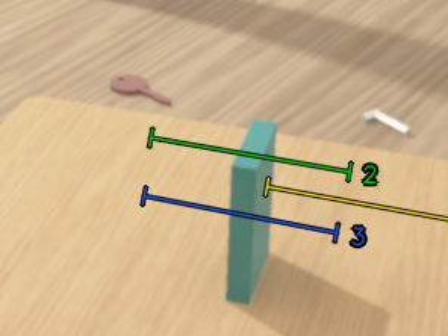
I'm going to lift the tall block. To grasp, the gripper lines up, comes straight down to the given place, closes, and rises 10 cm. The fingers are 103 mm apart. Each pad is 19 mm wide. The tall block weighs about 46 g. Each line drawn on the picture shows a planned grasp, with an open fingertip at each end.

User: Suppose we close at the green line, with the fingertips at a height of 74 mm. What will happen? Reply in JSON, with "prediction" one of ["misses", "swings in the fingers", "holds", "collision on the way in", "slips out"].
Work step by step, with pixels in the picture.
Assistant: Open fingertips: (150, 137) and (349, 171)
Way in: clear.
The fingers overlap it by 6 mm from their tips.
Width at the pads: 13 mm
Once gripped, the pads press on it head-on.
Weight: about 46 g
Center of mass: (251, 211), 1 mm horizontally from the middle of where it's gripped
The pads can hold that.
Answer: {"prediction": "holds"}
